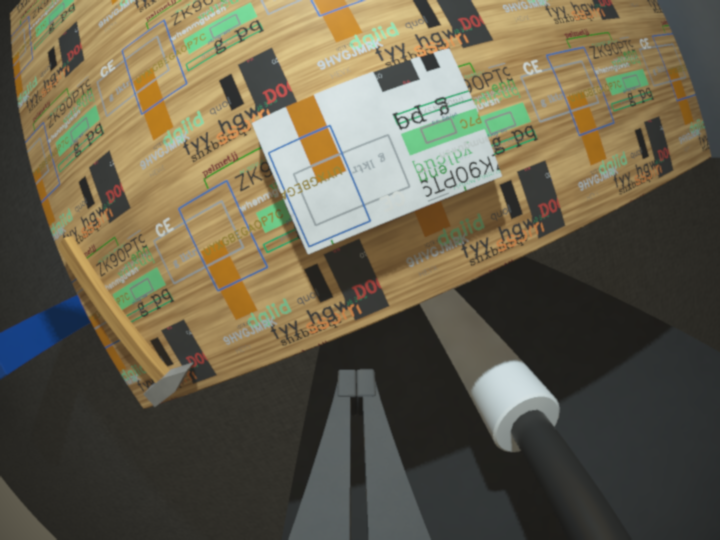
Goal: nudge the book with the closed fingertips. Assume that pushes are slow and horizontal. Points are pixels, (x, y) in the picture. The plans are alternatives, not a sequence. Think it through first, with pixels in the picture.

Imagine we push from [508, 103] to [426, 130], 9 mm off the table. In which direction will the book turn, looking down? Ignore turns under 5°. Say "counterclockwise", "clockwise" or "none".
Center of mass: [379, 146]
Looking along the push, its line passes 1 mm left of the center of mass.
That leaves almost no lever to turn it.
Answer: none

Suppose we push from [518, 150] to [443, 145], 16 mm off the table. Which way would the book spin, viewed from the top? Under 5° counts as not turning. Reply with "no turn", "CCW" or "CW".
Center of mass: [379, 146]
Looking along the push, its line passes 1 mm right of the center of mass.
That leaves almost no lever to turn it.
Answer: no turn
